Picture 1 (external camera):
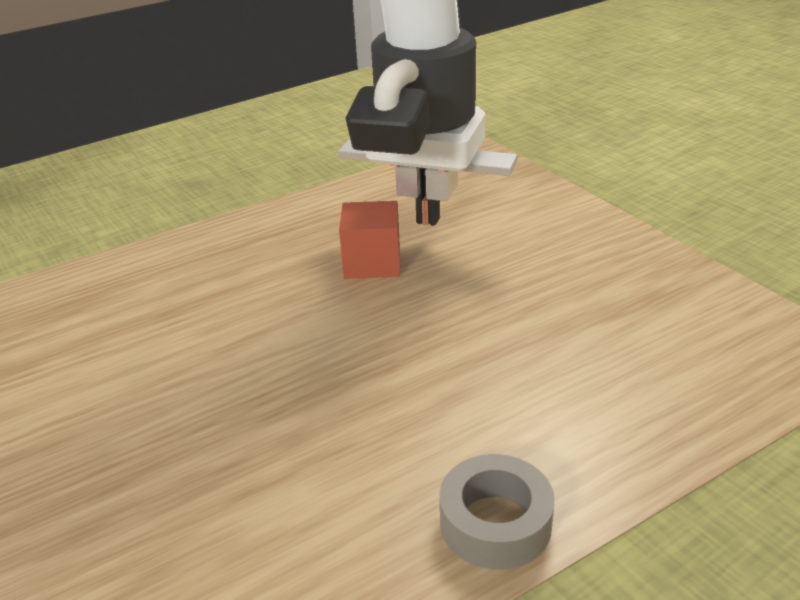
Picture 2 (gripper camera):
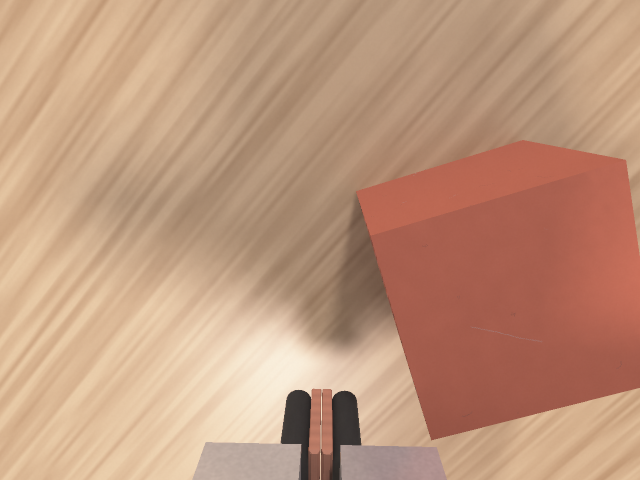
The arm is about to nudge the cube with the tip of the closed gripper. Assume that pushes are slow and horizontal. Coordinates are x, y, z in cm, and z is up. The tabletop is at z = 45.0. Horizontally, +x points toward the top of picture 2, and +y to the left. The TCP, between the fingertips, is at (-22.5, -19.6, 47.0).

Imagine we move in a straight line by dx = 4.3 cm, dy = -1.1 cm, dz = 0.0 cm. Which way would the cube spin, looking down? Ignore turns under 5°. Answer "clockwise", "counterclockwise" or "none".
clockwise
